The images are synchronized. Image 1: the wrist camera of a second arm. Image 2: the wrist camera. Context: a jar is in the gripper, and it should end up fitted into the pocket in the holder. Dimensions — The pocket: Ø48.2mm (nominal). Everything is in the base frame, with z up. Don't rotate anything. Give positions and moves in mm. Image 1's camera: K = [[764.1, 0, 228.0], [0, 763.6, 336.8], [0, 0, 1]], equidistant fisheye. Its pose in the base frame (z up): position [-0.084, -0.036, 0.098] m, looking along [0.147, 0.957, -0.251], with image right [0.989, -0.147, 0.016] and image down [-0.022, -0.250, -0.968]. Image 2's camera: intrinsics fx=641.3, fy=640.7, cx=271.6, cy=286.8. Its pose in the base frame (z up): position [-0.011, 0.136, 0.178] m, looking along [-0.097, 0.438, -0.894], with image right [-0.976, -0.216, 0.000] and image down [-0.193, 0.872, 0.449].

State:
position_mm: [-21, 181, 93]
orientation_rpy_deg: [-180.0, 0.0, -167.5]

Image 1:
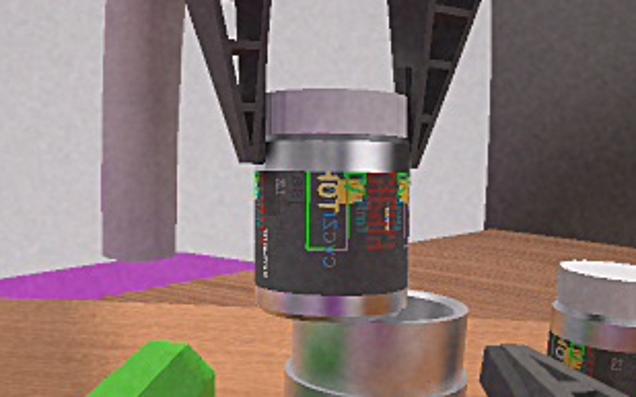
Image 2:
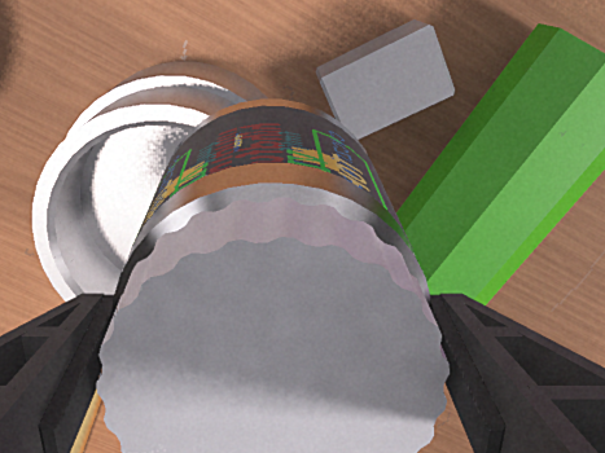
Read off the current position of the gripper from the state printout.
[-21, 181, 93]

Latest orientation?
[-180.0, 0.0, -167.5]

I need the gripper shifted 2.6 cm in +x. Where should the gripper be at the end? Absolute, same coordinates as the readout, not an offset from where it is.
[5, 181, 93]
